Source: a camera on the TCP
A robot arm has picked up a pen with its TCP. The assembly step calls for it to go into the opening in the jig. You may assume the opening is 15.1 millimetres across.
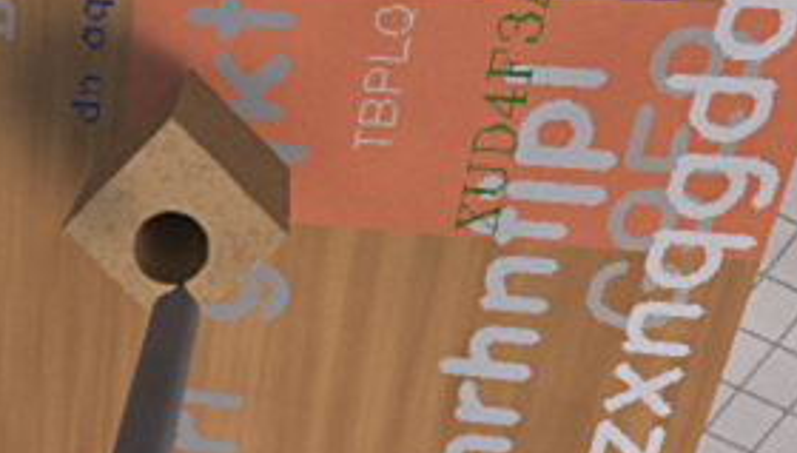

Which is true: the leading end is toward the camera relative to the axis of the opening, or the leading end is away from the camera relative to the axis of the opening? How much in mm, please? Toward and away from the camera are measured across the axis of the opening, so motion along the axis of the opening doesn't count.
0 mm
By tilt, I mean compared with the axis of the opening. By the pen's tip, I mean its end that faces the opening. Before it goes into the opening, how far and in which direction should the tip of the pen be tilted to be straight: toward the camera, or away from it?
4° away from the camera
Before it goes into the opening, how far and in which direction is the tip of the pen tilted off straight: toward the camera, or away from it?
4° toward the camera
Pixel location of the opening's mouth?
(170, 248)
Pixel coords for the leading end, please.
(182, 284)
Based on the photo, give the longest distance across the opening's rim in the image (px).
77
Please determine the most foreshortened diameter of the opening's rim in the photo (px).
74
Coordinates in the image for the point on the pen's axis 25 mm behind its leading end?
(168, 344)
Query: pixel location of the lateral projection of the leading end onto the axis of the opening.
(162, 277)
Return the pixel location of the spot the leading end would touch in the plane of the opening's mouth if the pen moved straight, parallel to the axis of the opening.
(189, 254)
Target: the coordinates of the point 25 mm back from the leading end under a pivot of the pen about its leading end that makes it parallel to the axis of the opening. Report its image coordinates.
(171, 334)
